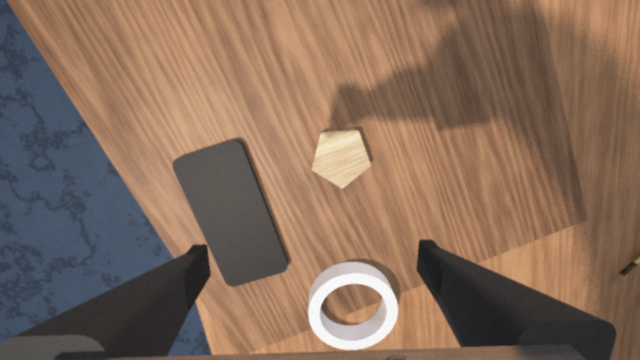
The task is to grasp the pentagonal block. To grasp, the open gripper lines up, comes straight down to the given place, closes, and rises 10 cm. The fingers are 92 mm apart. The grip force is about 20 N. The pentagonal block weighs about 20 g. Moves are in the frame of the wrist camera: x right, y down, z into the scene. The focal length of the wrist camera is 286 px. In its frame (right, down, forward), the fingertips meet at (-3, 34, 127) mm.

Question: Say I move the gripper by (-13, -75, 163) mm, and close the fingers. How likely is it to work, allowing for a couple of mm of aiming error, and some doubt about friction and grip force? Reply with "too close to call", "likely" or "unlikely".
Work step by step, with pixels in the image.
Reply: Open fingertips: (259, 140) and (349, 139)
Their height above the table: 4 mm
Way in: a finger hits the pentagonal block at (352, 133).
Answer: unlikely

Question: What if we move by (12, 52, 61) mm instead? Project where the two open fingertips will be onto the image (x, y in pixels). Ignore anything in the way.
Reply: (263, 314) and (403, 310)
